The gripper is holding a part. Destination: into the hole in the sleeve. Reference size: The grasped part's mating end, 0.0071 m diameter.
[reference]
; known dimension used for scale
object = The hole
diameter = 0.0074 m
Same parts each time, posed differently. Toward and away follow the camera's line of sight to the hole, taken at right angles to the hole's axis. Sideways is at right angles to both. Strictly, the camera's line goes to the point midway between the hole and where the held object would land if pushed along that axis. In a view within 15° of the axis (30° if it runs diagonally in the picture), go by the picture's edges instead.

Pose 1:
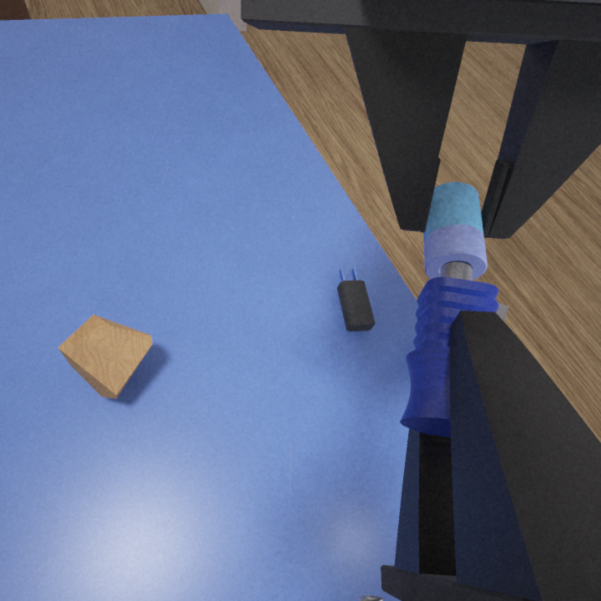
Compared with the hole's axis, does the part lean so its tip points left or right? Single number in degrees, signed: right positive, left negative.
5
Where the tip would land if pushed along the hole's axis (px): [455, 260]
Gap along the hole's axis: 2.5 mm

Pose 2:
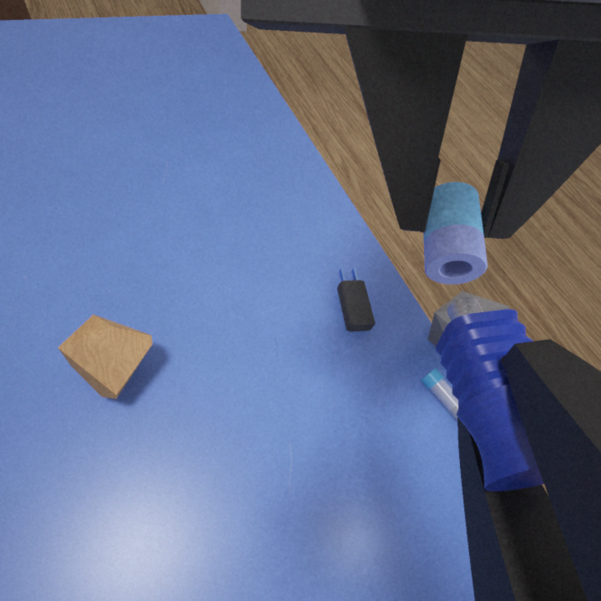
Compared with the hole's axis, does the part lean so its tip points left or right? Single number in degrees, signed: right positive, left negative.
-16
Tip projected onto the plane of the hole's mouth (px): [458, 265]
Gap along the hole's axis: 11.4 mm

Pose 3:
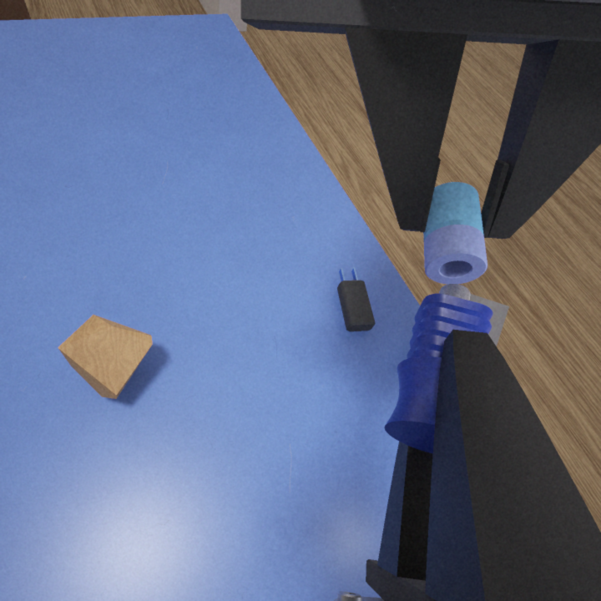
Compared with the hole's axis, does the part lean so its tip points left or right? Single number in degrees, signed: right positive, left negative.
10
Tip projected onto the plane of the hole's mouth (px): [453, 274]
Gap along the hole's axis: 5.1 mm

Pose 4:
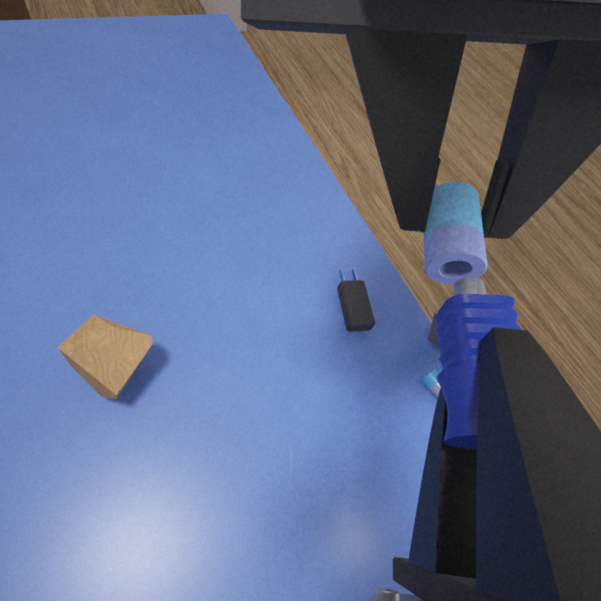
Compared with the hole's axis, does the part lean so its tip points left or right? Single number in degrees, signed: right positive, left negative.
-3
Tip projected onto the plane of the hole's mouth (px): [467, 273]
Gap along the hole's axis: 3.2 mm

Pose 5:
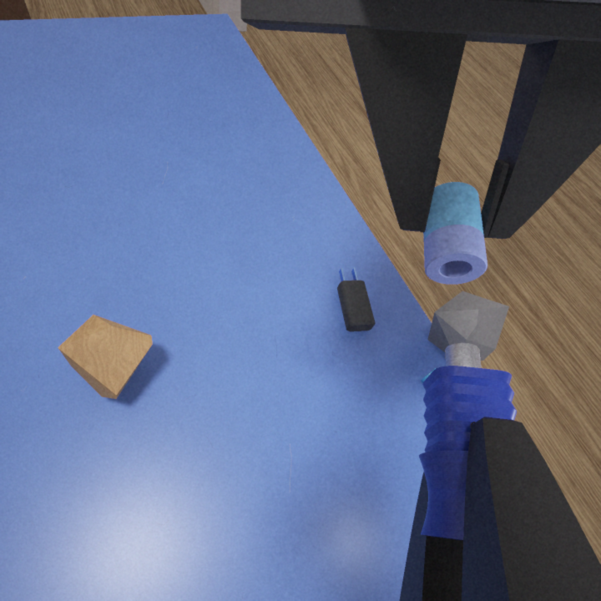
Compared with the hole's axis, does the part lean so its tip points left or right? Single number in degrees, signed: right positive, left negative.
0
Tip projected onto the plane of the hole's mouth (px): [455, 269]
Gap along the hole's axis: 21.2 mm
